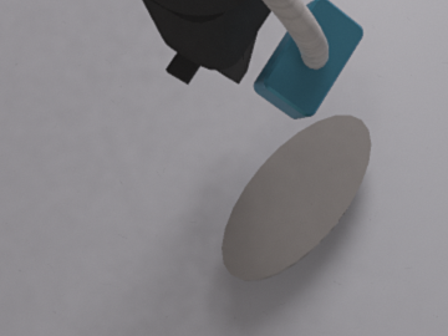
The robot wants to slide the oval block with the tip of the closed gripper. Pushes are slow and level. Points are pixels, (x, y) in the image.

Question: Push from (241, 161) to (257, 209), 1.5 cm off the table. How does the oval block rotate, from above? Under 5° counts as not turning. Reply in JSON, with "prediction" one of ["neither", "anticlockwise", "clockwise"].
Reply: {"prediction": "anticlockwise"}
